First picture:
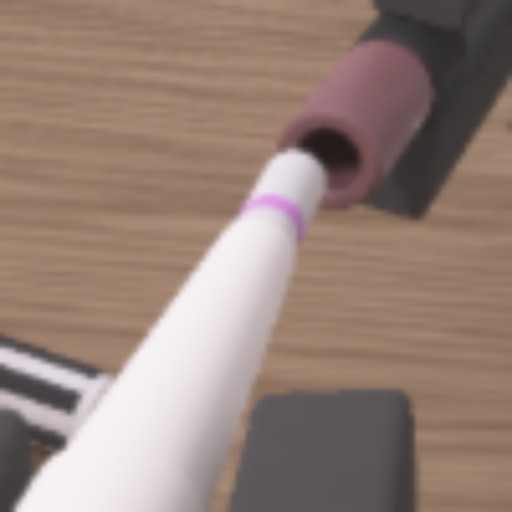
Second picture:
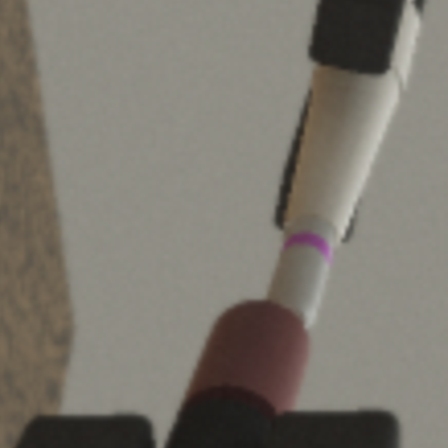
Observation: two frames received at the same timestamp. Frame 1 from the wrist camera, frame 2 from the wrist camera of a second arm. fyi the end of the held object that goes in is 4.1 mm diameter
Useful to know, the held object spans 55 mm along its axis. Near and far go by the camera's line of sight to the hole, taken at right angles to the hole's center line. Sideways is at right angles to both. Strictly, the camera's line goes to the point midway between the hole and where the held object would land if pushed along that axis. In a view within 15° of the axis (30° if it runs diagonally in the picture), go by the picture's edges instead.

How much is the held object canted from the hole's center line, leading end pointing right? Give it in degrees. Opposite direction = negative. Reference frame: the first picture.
-5
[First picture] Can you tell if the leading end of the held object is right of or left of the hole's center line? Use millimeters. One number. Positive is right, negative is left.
-1
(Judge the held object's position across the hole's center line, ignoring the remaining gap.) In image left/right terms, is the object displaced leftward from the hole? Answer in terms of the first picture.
Yes
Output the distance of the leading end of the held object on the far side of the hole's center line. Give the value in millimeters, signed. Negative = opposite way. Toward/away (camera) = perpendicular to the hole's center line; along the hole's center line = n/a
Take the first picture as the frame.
-1
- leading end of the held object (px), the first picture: (299, 173)
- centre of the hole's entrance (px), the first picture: (327, 161)
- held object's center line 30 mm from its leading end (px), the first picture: (173, 414)
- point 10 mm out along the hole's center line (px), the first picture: (278, 226)
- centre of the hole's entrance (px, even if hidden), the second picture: (260, 343)
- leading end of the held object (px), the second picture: (286, 319)
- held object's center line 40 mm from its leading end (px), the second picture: (356, 86)
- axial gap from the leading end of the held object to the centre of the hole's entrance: 5 mm
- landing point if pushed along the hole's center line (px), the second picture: (276, 350)
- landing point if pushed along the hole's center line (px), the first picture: (322, 143)
